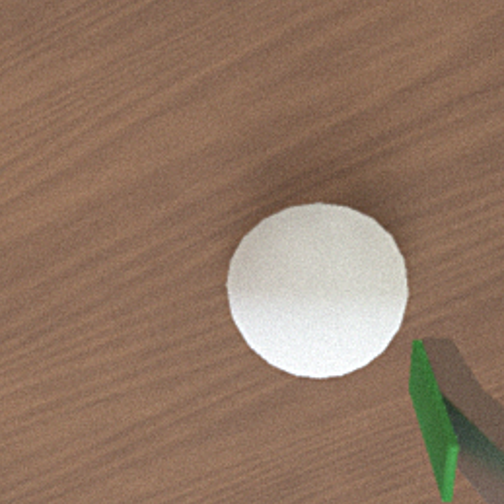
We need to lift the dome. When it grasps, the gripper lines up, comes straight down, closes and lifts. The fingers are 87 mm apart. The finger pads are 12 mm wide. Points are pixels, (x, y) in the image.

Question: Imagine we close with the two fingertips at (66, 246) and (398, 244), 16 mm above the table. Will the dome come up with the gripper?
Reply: No
